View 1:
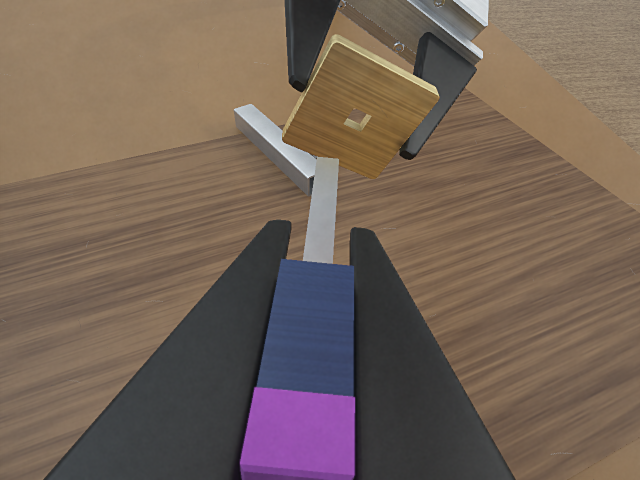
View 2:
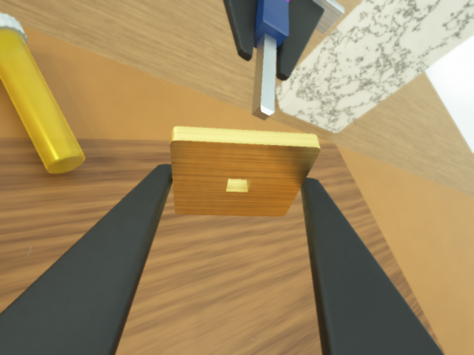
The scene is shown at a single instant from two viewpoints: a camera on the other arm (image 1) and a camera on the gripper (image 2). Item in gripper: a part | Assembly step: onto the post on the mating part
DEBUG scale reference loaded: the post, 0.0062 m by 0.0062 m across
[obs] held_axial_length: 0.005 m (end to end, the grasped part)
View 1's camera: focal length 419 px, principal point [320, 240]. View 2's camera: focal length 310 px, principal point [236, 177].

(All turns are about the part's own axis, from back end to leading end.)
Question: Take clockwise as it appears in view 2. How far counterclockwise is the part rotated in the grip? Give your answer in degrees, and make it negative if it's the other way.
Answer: -4

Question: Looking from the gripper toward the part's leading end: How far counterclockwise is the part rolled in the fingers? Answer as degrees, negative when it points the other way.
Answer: -4

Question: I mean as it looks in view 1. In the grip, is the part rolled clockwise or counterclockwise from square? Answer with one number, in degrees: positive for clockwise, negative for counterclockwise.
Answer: -4

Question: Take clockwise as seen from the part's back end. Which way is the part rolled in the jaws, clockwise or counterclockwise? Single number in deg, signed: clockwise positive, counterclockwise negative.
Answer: 4
